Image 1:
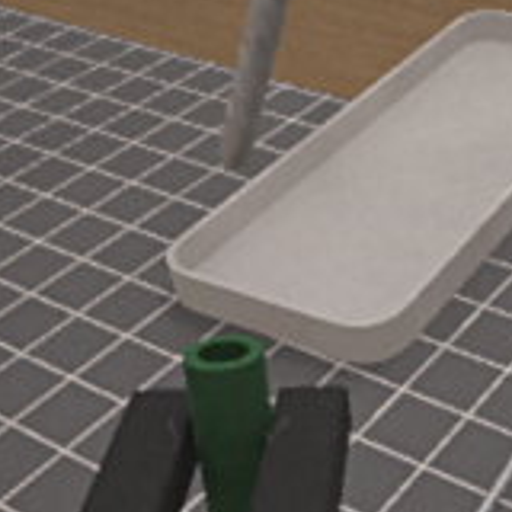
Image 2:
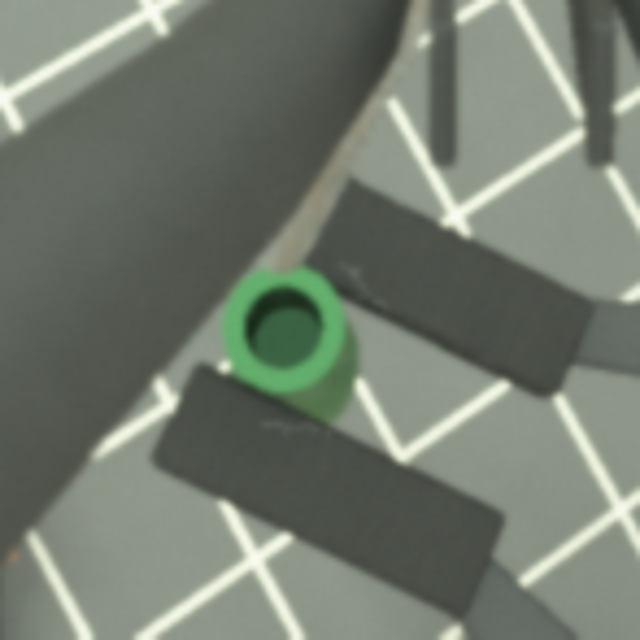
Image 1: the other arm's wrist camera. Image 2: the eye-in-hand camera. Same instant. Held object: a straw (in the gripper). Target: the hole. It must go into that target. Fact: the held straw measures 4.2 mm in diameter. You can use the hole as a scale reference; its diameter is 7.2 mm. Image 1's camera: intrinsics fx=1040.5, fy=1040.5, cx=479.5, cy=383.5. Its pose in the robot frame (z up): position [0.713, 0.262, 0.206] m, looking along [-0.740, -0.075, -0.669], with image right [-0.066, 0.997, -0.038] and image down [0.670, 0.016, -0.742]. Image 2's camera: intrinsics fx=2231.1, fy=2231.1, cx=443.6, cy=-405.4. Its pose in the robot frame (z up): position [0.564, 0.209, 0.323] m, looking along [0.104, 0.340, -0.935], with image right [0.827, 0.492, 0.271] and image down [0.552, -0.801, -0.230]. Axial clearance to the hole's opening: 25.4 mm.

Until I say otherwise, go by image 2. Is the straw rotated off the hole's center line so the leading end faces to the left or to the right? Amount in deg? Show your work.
Leading end at [280, 248]
10 mm back along its center line: [306, 198]
If it were straight, that would be at [277, 236]
The difference has a component of 27.4 px to the right
At about 13.19 px/mm, that's 27.4 / 13.19 = 2.1 mm
Its back end leans asin(2.1 / 10) = 12° that way, so its leading end points to the left
So: left, 12 degrees
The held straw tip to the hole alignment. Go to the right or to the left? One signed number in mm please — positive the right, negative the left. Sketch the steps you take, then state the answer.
Leading end at [280, 248], hole at [283, 327]
Gap along the axis ≈ 25.4 mm
Pushed straight in, it lands at [287, 274]
Its miss has a component of 2.4 px to the right
Scale that way ≈ 11.14 px/mm
Offset = 2.4 / 11.14 = 0.2 mm
So: -0.2
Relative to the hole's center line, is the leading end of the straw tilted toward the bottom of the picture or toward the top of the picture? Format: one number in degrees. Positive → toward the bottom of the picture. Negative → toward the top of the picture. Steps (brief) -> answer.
Leading end at [280, 248]
10 mm back along its center line: [306, 198]
If it were straight, that would be at [277, 236]
The difference has a component of 38.6 px toward the top of the picture
At about 13.6 px/mm, that's 38.6 / 13.6 = 2.8 mm
Its back end leans asin(2.8 / 10) = 16° that way, so its leading end points toward the bottom of the picture
So: +16
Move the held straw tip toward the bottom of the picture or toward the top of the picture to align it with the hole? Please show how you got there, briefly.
Leading end at [280, 248], hole at [283, 327]
Gap along the axis ≈ 25.4 mm
Pushed straight in, it lands at [287, 274]
Its miss has a component of 52.3 px toward the top of the picture
Scale that way ≈ 11.64 px/mm
Offset = 52.3 / 11.64 = 4.5 mm
So: down
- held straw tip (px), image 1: [232, 160]
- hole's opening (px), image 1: [223, 351]
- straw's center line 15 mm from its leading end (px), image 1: [259, 43]
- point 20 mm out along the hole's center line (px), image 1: [202, 207]
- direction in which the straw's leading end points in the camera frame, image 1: [-0.33, 0.81, 0.49]
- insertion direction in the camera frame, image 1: [0.02, 0.89, 0.45]
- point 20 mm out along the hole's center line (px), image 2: [278, 312]
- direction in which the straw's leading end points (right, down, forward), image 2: [-0.25, 0.60, 0.76]
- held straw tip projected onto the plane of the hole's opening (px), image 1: [256, 345]
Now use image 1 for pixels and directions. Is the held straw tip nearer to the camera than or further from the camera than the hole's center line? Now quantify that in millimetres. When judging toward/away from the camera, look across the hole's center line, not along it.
further, 0.6 mm
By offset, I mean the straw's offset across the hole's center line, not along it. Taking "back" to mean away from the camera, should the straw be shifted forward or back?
forward
